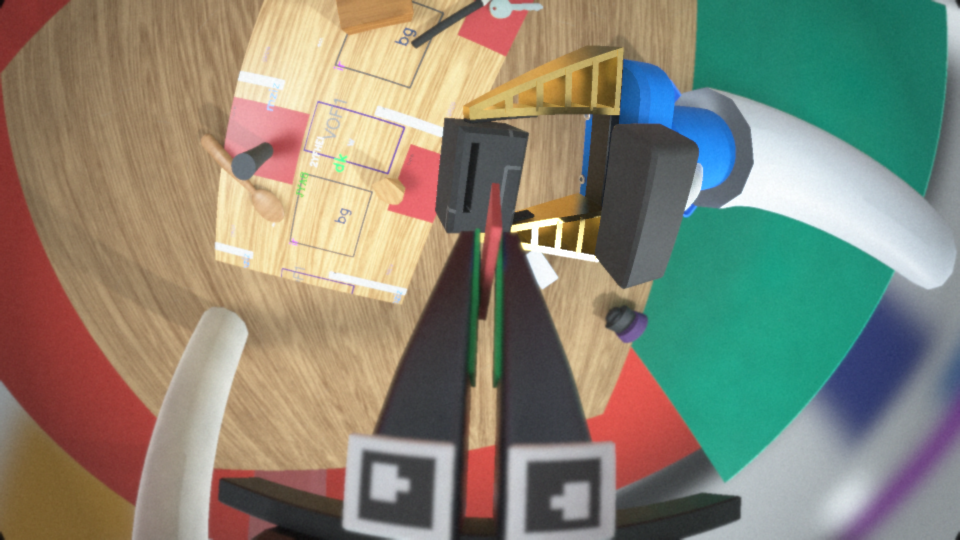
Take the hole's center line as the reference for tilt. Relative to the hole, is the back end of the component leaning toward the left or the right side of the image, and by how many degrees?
Toward the left side, 20 degrees
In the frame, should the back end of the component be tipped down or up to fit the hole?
down
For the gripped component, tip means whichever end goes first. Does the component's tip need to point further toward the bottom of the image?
No
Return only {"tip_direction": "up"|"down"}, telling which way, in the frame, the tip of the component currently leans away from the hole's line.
{"tip_direction": "down"}
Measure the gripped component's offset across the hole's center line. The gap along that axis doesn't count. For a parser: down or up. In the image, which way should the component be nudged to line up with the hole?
up
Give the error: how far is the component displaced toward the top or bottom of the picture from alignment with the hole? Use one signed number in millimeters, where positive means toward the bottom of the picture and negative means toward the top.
+7.8 mm
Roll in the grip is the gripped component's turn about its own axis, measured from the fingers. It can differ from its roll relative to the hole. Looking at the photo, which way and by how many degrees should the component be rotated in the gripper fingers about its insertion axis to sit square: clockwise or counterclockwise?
counterclockwise, 6°
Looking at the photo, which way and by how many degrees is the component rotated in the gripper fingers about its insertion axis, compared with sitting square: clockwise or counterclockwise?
clockwise, 6°
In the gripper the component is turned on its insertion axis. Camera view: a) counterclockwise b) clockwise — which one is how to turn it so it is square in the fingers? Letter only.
a
